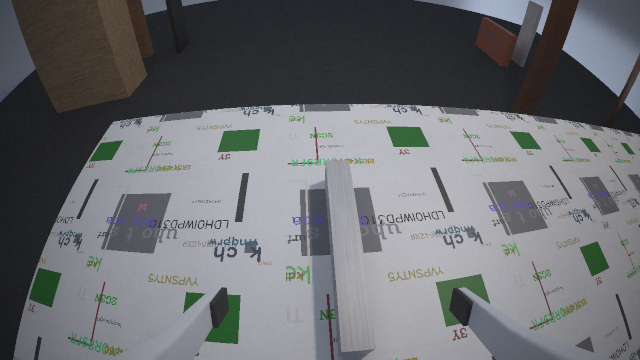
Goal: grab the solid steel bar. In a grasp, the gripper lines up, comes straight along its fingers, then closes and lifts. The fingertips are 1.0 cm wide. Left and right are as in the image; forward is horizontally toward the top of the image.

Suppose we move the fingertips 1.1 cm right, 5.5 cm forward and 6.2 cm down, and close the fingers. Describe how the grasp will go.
It's held firmly, and lifts cleanly.

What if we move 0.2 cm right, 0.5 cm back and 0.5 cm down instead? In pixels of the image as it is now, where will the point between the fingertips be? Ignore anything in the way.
(348, 319)

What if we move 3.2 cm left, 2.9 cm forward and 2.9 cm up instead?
(254, 196)

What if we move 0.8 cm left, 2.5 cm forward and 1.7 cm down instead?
(321, 265)

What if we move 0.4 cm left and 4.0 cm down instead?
(327, 326)
